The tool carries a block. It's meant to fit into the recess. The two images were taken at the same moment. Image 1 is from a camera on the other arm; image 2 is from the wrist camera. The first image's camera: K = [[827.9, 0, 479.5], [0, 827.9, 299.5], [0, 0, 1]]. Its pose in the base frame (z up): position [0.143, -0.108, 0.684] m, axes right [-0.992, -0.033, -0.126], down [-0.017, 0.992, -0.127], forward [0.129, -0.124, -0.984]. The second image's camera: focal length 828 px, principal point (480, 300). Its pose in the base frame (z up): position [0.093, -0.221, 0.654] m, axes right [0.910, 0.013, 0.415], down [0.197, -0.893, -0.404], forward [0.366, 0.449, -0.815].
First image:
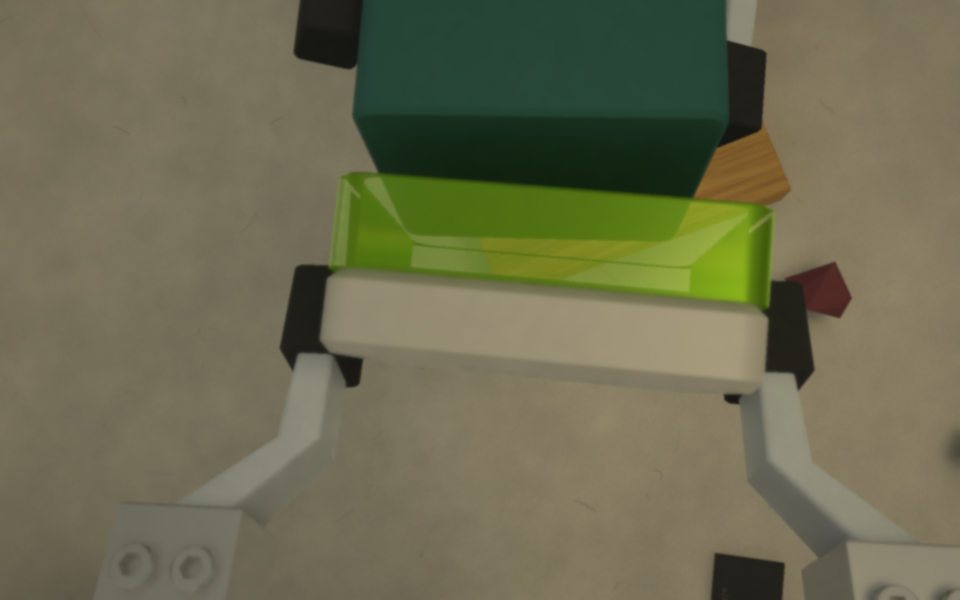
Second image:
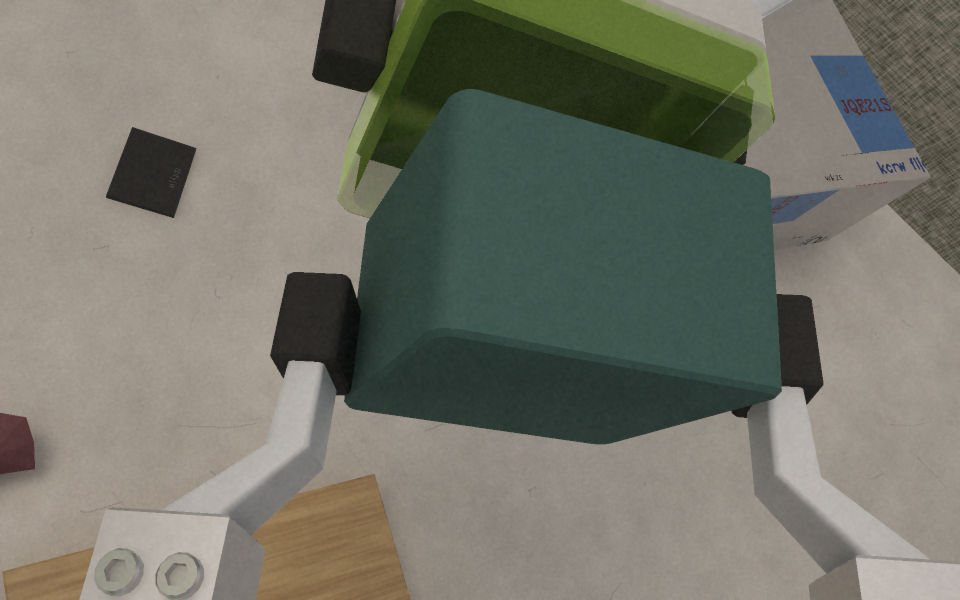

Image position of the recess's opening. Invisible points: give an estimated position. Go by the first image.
(551, 229)
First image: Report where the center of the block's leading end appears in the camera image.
(537, 188)
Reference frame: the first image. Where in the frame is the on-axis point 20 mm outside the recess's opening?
(562, 111)
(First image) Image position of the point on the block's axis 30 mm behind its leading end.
(543, 27)
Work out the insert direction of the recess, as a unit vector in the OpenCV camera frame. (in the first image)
[-0.10, 0.99, -0.10]
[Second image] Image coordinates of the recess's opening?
(535, 167)
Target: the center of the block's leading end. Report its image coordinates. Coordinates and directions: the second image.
(549, 202)
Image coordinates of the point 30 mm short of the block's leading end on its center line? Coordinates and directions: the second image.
(541, 374)
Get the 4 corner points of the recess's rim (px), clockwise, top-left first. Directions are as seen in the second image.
(442, 2), (762, 120), (596, 274), (348, 205)
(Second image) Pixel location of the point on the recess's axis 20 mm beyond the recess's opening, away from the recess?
(530, 266)
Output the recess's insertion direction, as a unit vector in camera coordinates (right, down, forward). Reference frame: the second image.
[0.07, -0.87, 0.48]
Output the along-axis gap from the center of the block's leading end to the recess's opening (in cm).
0.7 cm
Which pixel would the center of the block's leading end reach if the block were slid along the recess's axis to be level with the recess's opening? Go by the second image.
(550, 171)
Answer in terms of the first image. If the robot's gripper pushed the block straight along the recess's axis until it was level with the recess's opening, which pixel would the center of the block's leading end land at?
(533, 228)
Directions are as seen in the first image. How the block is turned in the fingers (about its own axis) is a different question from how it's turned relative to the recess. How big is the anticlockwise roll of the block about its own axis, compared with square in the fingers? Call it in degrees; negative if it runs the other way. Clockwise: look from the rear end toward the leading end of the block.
-24
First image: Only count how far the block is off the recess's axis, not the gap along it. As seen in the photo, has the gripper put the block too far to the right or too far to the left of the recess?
It has put it too far to the left.
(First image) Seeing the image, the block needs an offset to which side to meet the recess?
The right
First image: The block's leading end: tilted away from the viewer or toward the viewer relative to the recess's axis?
Toward
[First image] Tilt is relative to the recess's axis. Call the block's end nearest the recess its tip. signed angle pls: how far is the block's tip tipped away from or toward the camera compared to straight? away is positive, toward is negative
-9°
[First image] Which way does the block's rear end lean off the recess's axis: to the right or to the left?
Left
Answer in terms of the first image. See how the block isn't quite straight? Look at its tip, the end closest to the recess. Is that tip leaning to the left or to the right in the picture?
Right
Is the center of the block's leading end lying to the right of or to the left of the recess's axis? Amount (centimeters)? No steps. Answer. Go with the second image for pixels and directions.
Right, 0.3 cm
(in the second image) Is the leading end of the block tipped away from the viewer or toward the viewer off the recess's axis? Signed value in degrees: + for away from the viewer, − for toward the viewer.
-9
